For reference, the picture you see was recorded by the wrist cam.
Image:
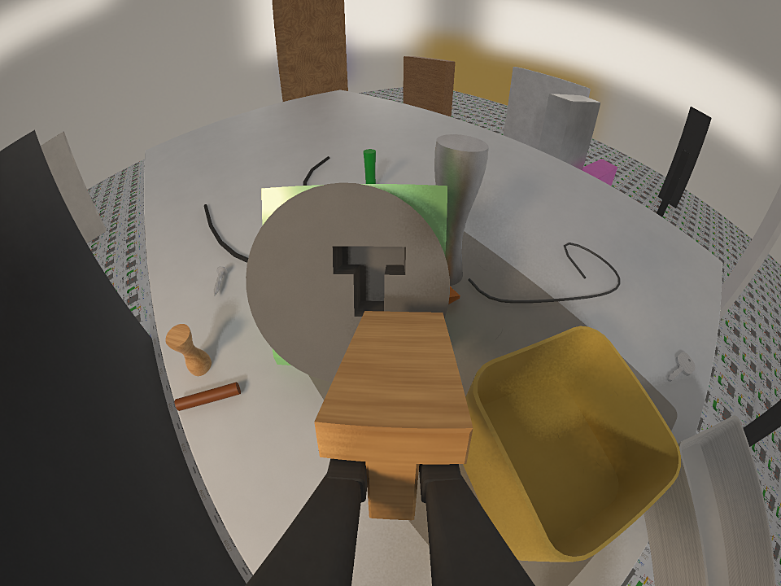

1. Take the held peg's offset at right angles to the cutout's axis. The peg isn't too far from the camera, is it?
Yes, it is.

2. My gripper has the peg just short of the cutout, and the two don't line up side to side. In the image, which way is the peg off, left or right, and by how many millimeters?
Right, 23 mm

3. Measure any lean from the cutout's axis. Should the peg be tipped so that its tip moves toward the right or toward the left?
Its tip should move toward the left.
